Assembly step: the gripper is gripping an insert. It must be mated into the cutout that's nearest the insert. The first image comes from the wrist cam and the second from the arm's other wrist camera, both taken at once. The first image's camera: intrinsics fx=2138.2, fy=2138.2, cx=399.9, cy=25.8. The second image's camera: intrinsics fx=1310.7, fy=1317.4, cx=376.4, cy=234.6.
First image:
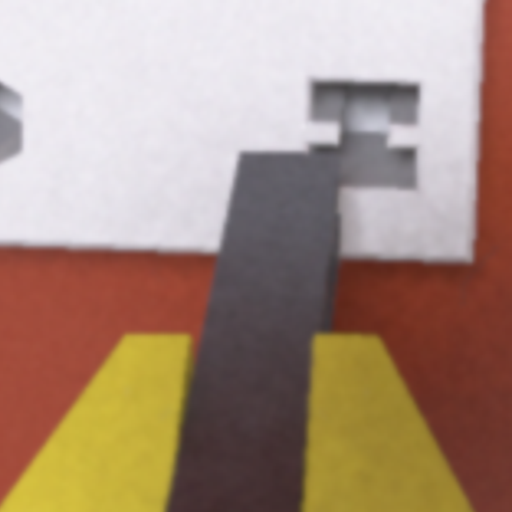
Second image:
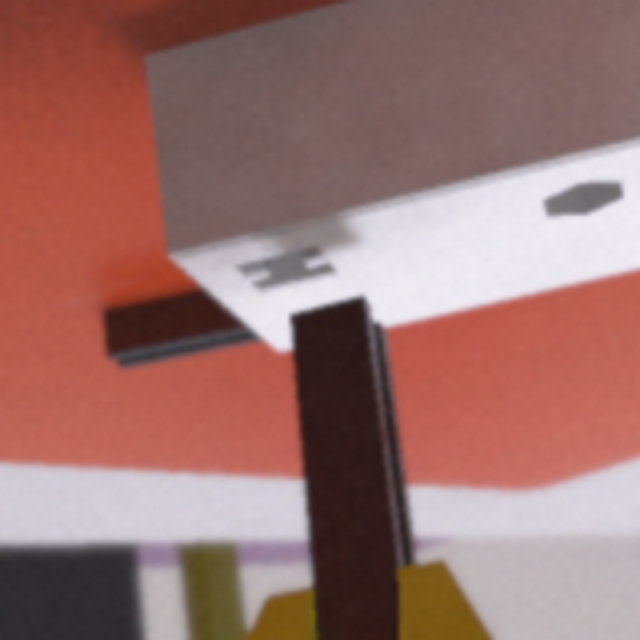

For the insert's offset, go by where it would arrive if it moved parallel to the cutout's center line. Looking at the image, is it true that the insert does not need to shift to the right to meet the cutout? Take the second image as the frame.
Yes
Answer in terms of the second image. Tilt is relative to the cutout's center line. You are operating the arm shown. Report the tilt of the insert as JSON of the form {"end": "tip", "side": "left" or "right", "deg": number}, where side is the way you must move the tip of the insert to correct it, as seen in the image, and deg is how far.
{"end": "tip", "side": "left", "deg": 3}
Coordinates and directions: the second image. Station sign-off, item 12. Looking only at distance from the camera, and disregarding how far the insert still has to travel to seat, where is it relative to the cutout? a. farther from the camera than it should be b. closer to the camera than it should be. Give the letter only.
b
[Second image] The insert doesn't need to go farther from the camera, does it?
Yes, it does.
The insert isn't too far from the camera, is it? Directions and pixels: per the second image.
No, it isn't.
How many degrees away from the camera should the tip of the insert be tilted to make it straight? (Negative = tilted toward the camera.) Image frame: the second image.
-13°
